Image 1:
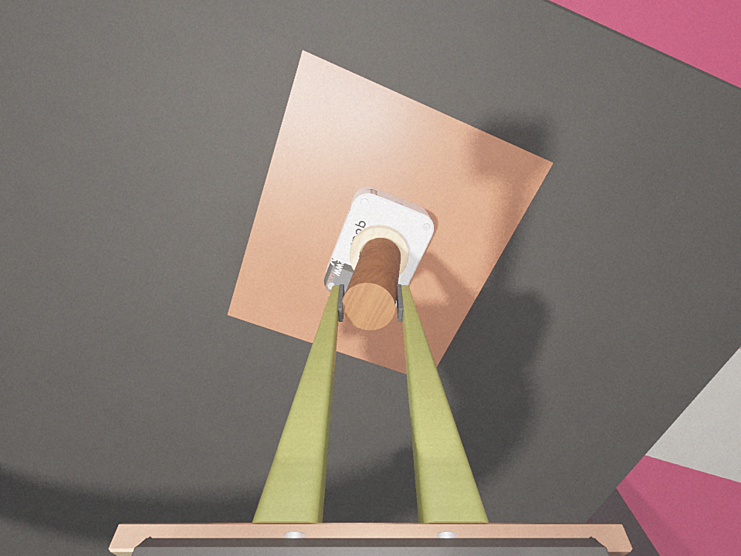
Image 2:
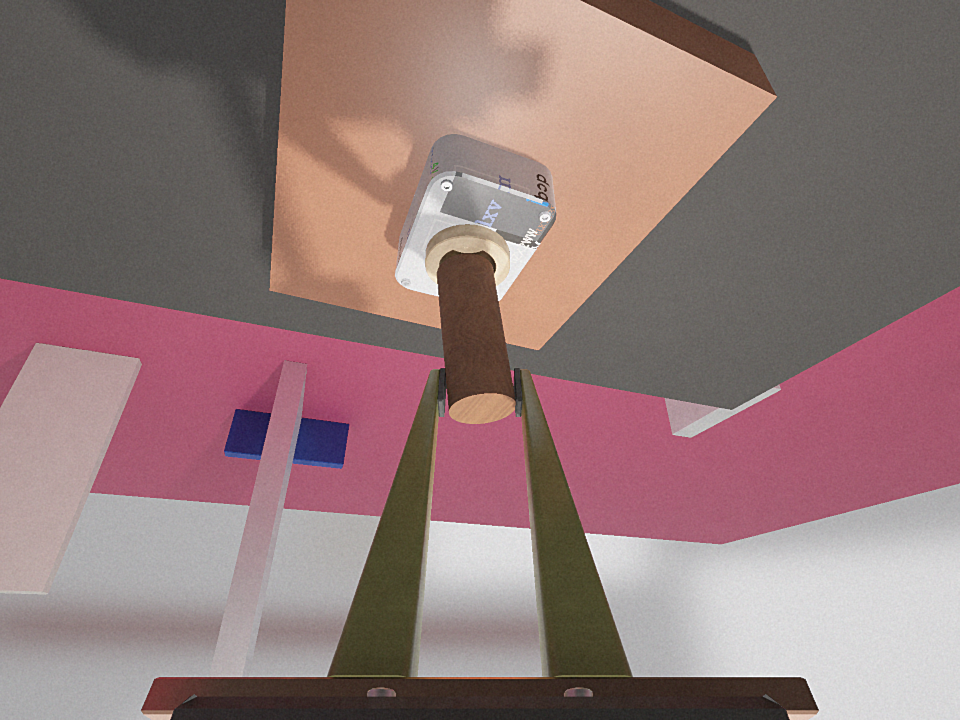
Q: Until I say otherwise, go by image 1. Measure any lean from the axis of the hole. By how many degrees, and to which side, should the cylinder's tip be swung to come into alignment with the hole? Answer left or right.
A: 7 degrees, left
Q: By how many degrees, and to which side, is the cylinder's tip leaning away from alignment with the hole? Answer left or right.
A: 7 degrees, right
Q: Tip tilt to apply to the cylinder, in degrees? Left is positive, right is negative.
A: +7°
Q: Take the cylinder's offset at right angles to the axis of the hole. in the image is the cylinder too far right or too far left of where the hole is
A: too far right
